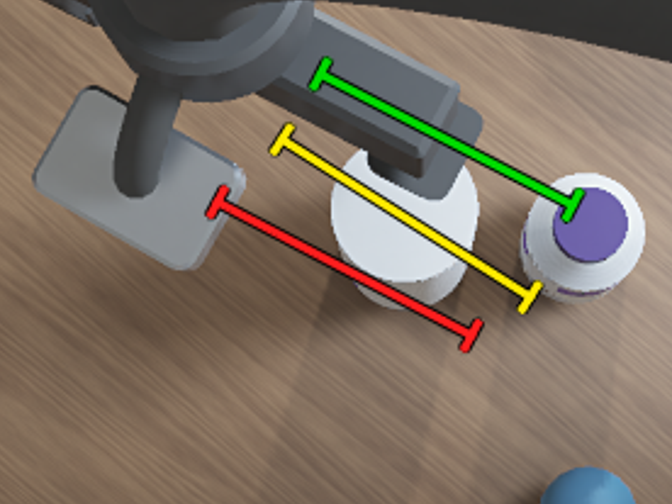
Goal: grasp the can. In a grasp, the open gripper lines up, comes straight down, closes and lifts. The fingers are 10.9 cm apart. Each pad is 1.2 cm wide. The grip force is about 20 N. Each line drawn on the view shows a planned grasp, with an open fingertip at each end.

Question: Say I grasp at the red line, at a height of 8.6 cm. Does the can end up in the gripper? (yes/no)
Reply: no
